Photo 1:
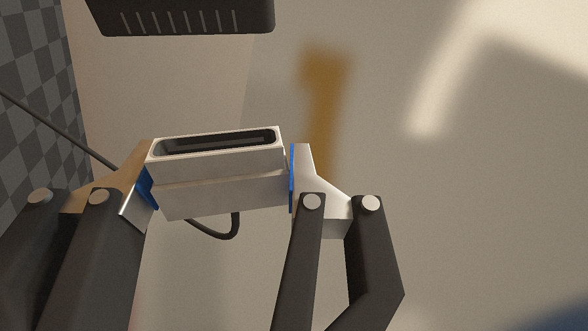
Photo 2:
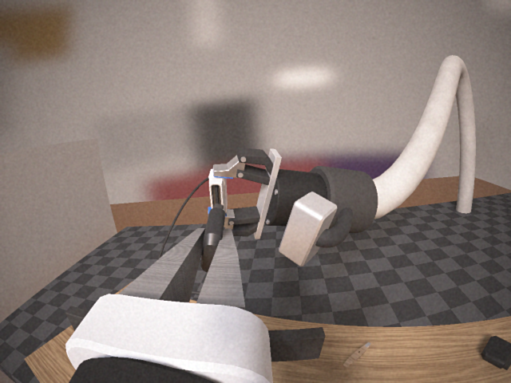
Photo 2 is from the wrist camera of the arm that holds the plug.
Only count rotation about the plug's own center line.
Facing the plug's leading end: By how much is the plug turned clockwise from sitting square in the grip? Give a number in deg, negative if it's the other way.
-12
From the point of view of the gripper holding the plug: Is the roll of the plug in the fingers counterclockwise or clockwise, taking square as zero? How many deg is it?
clockwise, 12°
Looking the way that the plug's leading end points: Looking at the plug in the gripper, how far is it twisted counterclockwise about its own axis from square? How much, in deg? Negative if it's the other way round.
-12
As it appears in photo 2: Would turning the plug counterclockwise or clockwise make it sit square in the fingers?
counterclockwise
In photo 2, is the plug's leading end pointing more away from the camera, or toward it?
away
